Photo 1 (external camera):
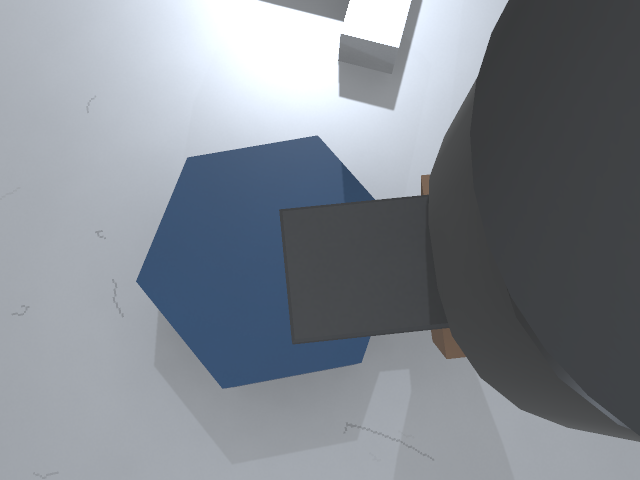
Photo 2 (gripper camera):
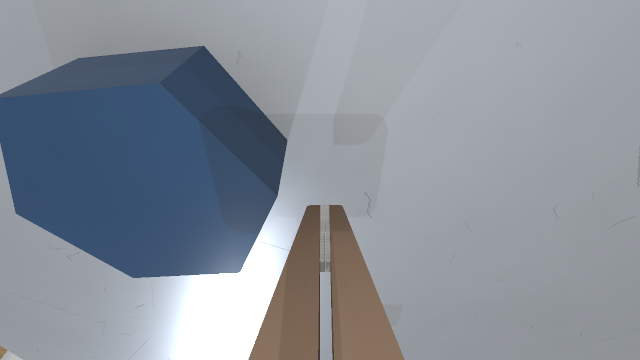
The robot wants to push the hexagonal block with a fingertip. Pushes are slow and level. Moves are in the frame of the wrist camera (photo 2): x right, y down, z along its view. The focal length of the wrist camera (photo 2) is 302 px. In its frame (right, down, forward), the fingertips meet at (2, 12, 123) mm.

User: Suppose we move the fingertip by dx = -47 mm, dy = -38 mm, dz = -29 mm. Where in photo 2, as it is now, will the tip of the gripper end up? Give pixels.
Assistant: (175, 95)

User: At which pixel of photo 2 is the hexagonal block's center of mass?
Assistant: (165, 173)

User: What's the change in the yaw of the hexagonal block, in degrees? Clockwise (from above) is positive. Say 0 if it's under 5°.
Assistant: -47
